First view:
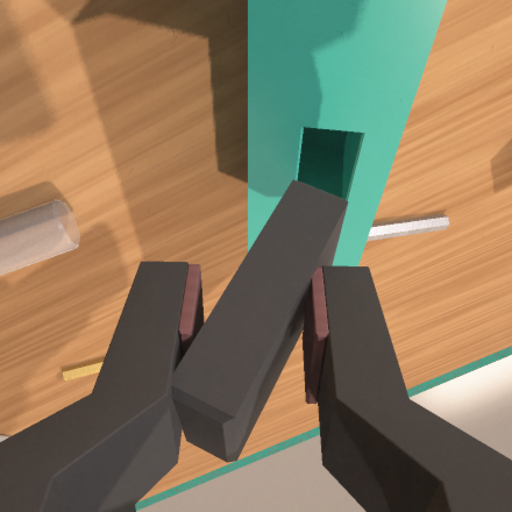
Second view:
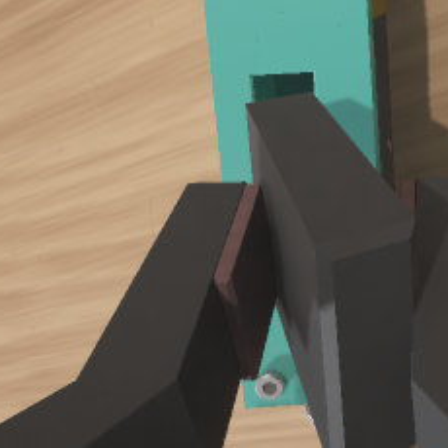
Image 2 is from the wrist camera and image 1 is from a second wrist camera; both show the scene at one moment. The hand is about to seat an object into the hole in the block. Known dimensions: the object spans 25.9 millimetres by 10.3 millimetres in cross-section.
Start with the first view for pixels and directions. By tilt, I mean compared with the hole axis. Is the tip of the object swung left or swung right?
It's swung right.
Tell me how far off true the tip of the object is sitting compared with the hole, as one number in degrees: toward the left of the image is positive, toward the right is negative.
-21°
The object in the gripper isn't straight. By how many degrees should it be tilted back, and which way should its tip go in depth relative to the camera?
3°, tip toward the camera
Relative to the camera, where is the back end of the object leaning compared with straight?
Toward the camera
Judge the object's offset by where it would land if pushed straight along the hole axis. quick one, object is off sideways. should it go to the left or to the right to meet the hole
to the right
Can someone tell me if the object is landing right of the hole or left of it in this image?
It's landing left of it.
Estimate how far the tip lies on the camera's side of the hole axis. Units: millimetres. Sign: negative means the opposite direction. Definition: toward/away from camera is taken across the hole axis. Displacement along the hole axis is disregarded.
-0.6
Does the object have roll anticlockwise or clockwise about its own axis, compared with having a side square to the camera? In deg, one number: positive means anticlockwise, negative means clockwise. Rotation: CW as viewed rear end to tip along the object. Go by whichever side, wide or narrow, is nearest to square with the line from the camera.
+11
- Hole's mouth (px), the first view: x=324, y=177
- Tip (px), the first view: x=315, y=229
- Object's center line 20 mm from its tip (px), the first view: x=268, y=313
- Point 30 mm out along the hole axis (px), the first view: x=316, y=312
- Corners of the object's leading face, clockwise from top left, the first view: x=301, y=181, x=343, y=198, x=326, y=269, x=291, y=254
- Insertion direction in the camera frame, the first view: [0.09, -0.85, 0.52]
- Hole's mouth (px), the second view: x=288, y=144
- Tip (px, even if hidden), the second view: x=284, y=171
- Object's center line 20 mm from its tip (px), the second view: x=317, y=236
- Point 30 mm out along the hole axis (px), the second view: x=254, y=240
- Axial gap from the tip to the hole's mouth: 12.2 mm
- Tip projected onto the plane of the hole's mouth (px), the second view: x=294, y=140
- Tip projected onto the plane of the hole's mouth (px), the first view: x=318, y=179
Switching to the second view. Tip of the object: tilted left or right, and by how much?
Left by 20°
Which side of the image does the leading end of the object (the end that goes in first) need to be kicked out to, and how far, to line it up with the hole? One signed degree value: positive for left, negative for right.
-20°
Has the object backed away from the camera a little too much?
No
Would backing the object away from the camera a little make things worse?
No
